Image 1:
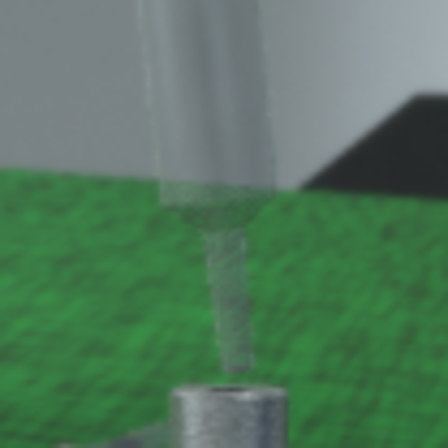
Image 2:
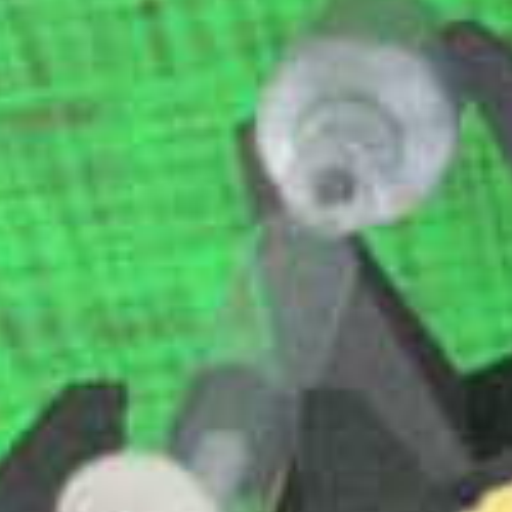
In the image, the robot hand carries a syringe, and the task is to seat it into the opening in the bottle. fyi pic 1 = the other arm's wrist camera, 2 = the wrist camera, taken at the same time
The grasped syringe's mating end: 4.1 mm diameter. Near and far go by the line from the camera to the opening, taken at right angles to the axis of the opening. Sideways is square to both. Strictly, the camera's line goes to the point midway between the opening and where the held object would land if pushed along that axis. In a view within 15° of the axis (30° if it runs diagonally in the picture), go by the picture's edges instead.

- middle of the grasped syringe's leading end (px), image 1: [238, 368]
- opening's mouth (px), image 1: [229, 389]
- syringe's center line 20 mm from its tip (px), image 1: [216, 169]
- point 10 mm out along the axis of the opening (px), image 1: [230, 290]
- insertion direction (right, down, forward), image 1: [-0.01, 0.98, 0.18]
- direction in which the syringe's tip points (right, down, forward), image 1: [0.11, 0.95, 0.28]
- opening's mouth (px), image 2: [332, 187]
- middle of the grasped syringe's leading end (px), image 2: [332, 181]
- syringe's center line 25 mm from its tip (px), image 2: [288, 290]
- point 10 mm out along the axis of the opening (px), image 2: [320, 215]
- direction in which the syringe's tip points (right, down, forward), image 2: [0.22, -0.41, 0.88]
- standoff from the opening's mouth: 2.0 mm
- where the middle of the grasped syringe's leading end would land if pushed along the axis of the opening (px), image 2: [334, 176]
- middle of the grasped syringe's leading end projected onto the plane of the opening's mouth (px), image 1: [238, 388]
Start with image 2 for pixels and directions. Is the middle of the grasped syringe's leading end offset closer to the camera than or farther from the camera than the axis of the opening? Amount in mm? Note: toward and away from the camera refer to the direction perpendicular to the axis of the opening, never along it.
1.4 mm closer
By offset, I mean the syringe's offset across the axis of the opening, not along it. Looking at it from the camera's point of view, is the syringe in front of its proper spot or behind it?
front
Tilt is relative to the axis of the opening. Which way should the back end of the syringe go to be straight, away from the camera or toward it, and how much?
Toward the camera, 9 degrees.
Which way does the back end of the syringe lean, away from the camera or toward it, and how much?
Away from the camera, 9 degrees.
